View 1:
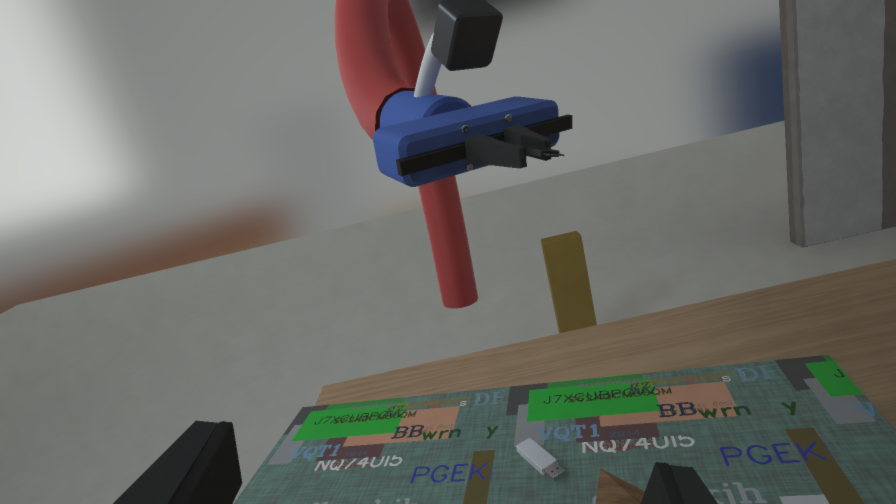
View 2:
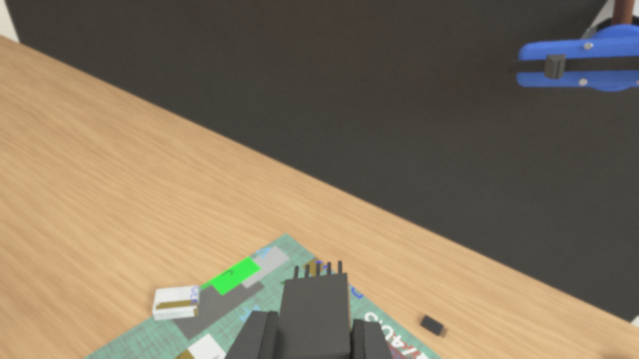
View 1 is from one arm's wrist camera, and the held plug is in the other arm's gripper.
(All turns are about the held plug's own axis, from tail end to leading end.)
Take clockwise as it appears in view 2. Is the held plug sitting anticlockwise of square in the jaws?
Yes
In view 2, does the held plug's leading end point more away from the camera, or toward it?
Away
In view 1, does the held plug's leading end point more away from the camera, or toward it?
Toward
